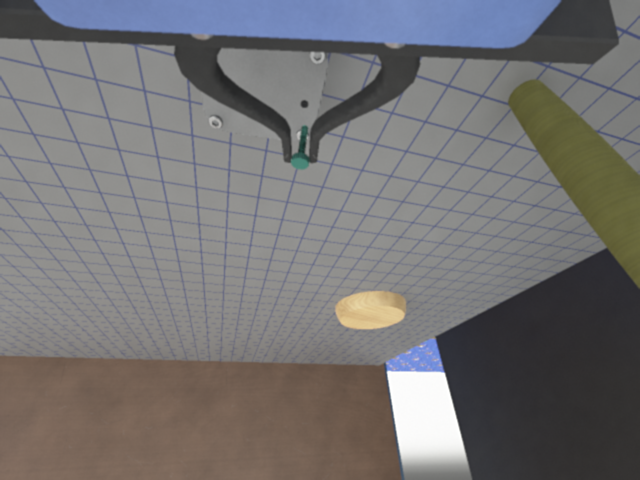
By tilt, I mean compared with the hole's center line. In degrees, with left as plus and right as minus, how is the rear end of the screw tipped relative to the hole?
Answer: +6°
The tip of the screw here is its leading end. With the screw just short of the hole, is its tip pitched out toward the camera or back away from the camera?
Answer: Out toward the camera
